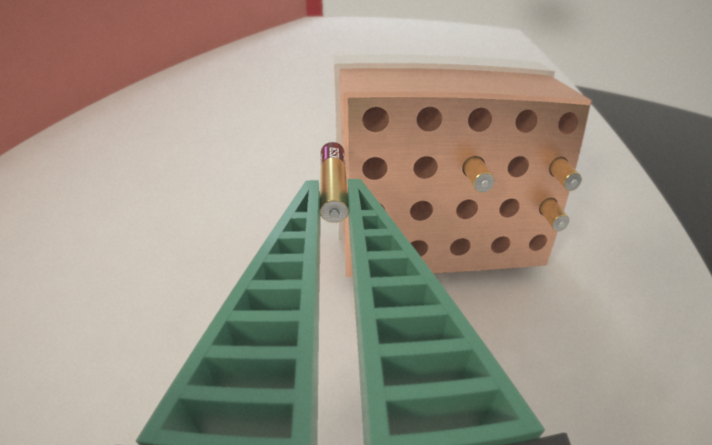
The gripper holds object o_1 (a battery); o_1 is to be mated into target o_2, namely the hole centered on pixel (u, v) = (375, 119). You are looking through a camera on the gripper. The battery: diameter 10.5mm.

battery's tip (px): [332, 151]
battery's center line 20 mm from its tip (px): [333, 175]
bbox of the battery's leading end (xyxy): [321, 141, 343, 161]
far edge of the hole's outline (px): [377, 131]
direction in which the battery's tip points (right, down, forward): [0.00, -0.61, 0.79]
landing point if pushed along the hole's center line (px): [332, 147]
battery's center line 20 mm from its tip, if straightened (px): [333, 172]
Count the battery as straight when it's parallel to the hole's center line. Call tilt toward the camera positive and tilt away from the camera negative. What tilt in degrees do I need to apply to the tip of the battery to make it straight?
-4°
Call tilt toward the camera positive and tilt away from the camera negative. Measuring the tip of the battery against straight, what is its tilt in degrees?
+4°
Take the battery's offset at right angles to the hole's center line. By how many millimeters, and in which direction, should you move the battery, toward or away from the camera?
10.2 mm toward the camera
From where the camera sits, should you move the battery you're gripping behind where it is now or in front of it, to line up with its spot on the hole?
In front
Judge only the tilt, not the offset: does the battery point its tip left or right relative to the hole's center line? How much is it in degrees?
1 degree right
